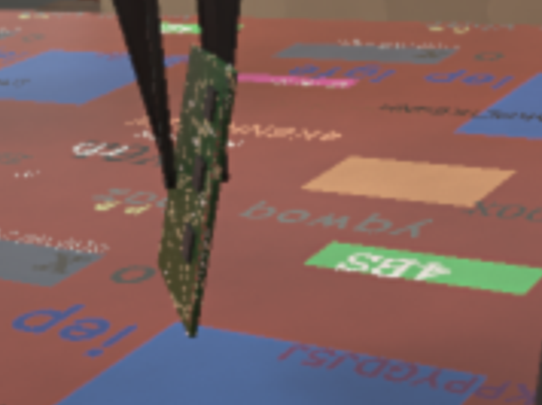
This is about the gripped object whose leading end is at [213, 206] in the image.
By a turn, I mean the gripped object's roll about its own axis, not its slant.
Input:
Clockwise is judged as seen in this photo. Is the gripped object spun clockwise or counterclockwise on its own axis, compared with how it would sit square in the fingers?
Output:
clockwise
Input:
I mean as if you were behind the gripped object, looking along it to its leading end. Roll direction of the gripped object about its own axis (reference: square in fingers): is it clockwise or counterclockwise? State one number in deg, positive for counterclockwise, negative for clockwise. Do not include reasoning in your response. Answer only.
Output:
+14.6
